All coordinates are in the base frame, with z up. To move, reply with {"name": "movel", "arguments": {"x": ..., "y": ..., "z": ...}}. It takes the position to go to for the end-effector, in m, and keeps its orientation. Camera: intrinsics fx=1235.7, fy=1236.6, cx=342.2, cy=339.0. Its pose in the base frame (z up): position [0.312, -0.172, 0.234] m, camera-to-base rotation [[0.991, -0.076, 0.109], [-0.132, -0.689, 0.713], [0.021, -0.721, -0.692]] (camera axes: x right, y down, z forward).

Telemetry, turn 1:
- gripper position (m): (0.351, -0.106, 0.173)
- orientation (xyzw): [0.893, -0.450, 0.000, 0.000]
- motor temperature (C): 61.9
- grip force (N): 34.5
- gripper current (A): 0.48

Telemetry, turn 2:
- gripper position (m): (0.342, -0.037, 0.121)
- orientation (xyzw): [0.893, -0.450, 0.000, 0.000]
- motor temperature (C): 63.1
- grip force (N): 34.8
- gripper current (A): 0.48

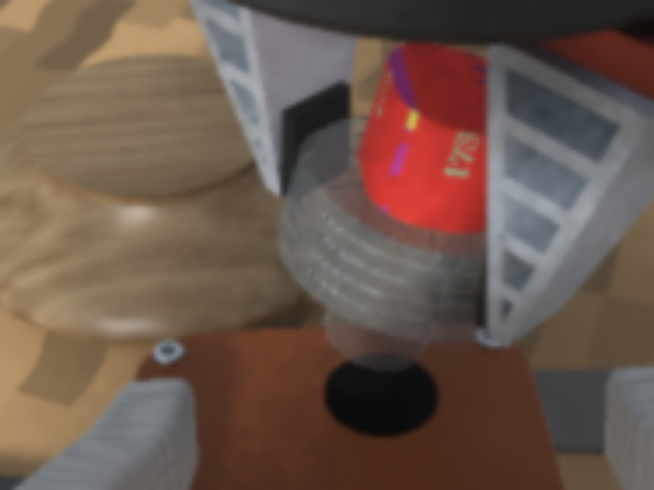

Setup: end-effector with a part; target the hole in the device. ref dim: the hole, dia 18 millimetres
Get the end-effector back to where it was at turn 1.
{"name": "movel", "arguments": {"x": 0.351, "y": -0.106, "z": 0.173}}
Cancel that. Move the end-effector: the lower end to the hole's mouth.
{"name": "movel", "arguments": {"x": 0.343, "y": -0.042, "z": 0.114}}
